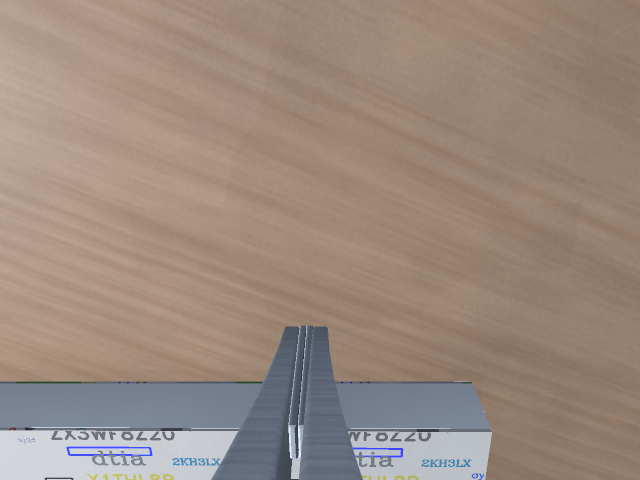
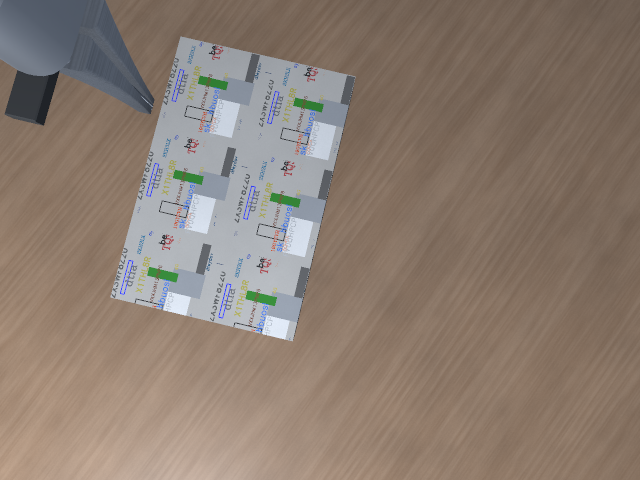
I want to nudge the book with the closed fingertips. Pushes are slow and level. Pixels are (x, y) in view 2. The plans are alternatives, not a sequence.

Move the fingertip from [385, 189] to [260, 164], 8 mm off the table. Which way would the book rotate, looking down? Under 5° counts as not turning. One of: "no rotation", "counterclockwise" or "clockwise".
counterclockwise

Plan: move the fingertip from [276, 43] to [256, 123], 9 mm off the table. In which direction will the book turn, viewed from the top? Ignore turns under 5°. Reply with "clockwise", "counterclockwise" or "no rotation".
no rotation

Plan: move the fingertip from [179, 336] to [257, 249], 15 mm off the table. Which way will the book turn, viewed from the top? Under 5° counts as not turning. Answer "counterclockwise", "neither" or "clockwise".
counterclockwise
